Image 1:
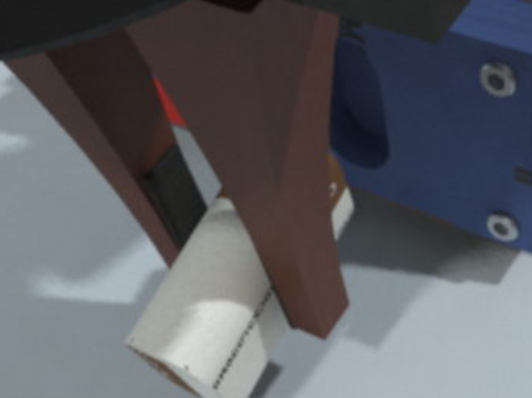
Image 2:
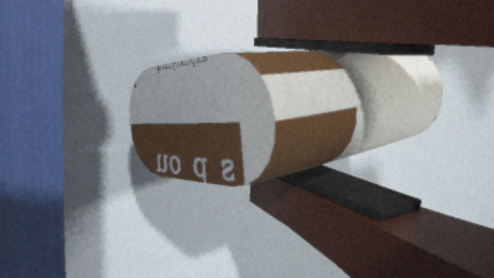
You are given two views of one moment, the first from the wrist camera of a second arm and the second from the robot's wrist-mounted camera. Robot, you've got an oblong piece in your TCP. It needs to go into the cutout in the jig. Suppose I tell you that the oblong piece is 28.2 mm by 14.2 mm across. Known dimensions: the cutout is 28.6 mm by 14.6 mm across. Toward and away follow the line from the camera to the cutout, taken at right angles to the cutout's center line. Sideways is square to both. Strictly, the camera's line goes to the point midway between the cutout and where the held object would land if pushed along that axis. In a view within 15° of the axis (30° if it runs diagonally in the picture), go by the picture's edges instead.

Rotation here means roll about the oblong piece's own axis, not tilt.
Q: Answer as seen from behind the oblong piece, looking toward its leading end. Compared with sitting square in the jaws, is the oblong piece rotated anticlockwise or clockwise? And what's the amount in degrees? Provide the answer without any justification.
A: 9.9 degrees clockwise
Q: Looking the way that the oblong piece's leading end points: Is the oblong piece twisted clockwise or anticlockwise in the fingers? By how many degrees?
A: 9.9 degrees clockwise
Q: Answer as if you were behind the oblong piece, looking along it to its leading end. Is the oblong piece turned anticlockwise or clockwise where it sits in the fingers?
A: Clockwise
